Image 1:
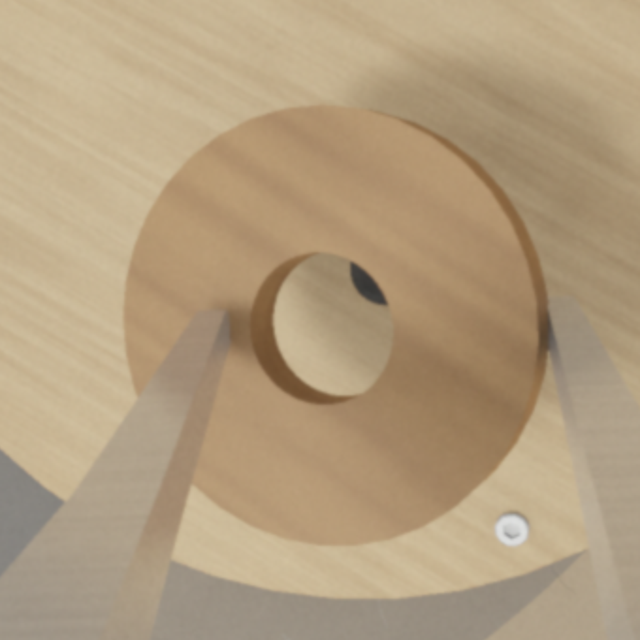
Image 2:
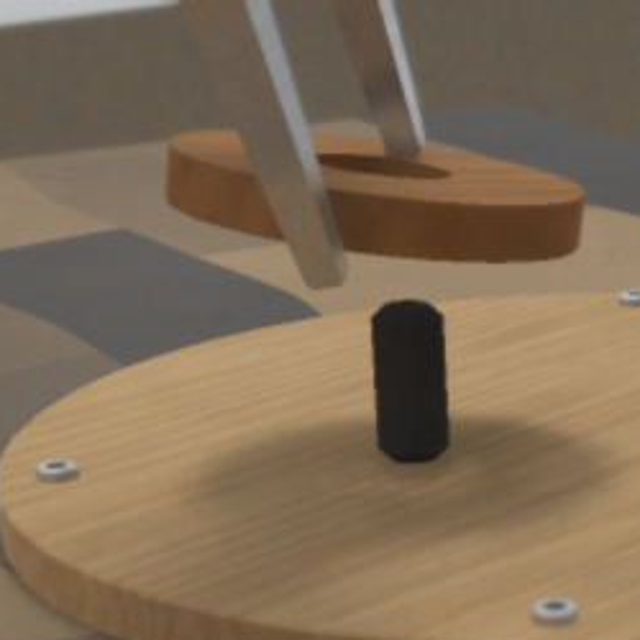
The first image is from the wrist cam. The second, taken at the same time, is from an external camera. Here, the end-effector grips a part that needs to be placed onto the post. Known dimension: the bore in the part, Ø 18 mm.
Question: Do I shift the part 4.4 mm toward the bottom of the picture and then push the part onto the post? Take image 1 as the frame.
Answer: No. That move goes the wrong way. Swing the part's tail end 6 deg to the right and 7 deg toward the bottom of the picture, pivoting on its leading end. Shift the part 4.4 mm toward the top of the picture. Then guide it straight on.
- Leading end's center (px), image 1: (341, 322)
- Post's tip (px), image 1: (381, 273)
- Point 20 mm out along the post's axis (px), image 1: (341, 306)
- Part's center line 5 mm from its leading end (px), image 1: (326, 327)
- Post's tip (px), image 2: (406, 305)
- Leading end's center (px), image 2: (375, 221)
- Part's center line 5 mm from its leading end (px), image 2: (378, 182)
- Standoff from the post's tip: 10.0 mm
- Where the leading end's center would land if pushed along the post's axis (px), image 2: (379, 299)
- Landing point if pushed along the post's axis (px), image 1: (361, 305)
